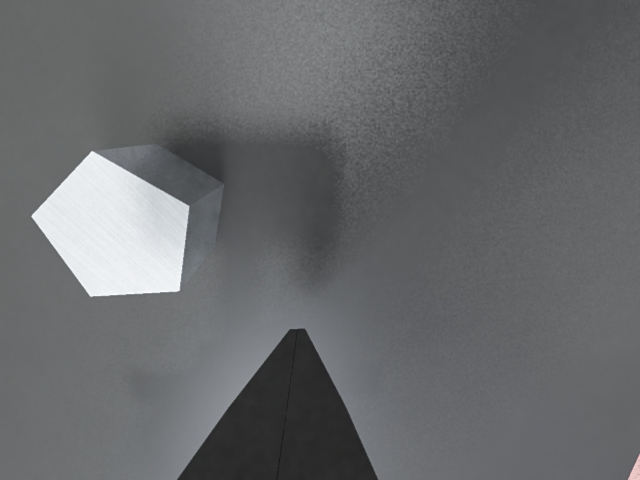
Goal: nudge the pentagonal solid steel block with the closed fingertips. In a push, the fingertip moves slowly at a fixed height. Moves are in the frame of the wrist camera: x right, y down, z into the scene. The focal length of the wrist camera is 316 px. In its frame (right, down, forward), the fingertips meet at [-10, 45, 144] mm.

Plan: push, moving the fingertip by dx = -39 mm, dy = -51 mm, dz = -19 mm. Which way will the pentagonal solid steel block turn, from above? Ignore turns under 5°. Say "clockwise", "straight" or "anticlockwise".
anticlockwise

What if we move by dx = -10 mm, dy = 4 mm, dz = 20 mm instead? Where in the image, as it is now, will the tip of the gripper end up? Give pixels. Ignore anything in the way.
[280, 334]

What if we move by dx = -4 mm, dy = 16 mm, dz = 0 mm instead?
[290, 374]

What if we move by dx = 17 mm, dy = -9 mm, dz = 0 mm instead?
[336, 318]

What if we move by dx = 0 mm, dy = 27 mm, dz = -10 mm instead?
[296, 411]
